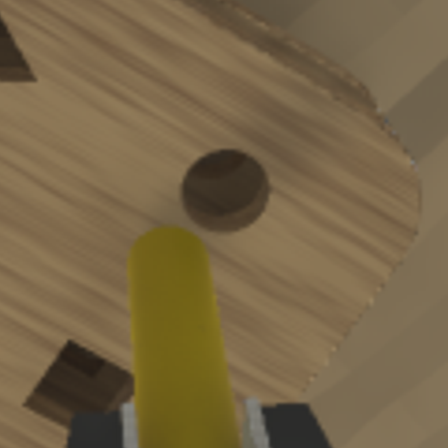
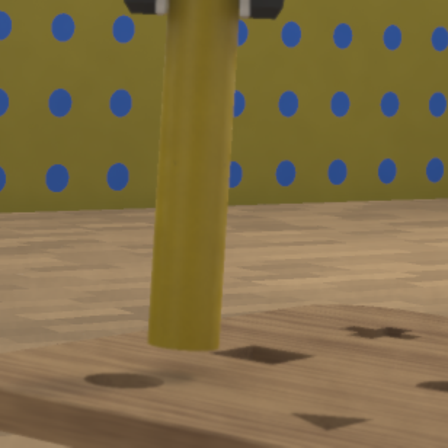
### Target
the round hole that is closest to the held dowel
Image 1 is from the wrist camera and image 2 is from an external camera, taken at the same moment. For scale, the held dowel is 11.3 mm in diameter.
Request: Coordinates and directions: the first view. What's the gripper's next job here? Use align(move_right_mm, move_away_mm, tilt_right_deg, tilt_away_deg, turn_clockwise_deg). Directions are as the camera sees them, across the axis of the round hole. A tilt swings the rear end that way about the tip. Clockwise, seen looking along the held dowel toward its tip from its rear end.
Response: align(9.9, -6.5, 1, -1, 0)
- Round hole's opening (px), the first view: [225, 191]
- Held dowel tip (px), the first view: [168, 263]
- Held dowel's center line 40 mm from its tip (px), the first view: [185, 414]
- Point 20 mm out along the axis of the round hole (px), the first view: [242, 249]
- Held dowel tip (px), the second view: [183, 345]
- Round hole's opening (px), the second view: [124, 380]
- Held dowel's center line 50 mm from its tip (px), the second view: [202, 26]
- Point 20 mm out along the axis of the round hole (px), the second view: [129, 249]
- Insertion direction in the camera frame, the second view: [-0.04, 1.00, 0.01]
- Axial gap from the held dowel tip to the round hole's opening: 4.5 mm
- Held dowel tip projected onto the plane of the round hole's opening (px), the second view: [182, 374]
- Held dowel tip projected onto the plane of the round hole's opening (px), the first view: [165, 250]
